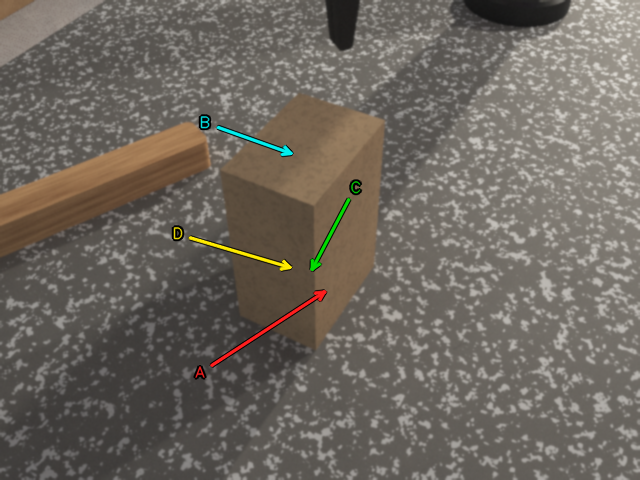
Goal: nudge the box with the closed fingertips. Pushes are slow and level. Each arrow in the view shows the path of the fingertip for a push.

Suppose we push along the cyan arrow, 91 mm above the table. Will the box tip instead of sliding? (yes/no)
yes
